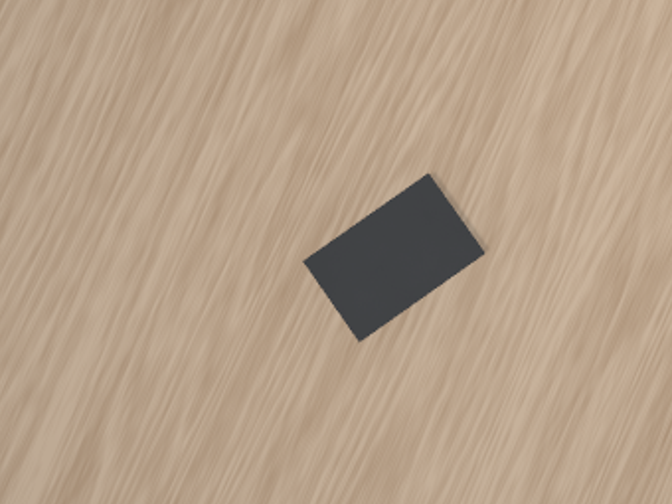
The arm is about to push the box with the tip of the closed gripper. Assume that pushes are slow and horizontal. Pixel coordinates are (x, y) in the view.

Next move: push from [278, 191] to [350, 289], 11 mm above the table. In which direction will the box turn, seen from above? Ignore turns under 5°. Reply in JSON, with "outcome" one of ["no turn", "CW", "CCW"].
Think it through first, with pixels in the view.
In the view, it goes mostly down.
The center of mass is at [393, 256].
The push's line passes left of the center of mass.
Pushing down, left of the center of mass, turns it counterclockwise.
Answer: {"outcome": "CCW"}
